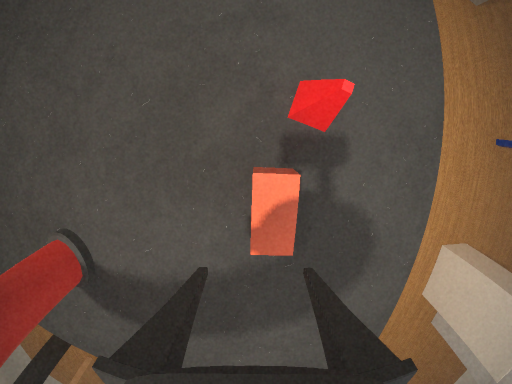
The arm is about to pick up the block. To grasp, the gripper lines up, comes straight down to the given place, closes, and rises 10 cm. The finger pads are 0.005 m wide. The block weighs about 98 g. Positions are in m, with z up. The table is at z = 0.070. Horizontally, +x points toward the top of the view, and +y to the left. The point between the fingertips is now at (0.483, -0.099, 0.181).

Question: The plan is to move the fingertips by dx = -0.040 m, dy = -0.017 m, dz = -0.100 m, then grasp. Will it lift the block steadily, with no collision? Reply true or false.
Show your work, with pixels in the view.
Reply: Open fingertips: (247, 249) and (297, 249)
Their height above the table: 0.011 m
Way in: clear.
Between the pads: nothing. They close 0.006 m to the side of it.
Answer: false

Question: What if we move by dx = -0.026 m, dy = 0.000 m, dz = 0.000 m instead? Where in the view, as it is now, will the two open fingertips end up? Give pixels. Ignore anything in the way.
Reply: (212, 304) and (298, 305)

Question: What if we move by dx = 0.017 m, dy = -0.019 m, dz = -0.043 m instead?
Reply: (246, 215) and (320, 215)

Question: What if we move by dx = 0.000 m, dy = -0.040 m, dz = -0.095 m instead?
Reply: (271, 214) and (324, 213)

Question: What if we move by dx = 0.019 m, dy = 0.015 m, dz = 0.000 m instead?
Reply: (176, 237) and (276, 240)

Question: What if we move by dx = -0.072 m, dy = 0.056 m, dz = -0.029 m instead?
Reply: (160, 315) and (219, 321)

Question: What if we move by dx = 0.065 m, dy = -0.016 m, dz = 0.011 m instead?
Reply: (231, 147) and (353, 150)

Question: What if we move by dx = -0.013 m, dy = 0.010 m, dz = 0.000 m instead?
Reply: (193, 287) and (283, 290)

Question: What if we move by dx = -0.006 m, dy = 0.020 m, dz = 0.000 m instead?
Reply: (175, 276) and (266, 280)
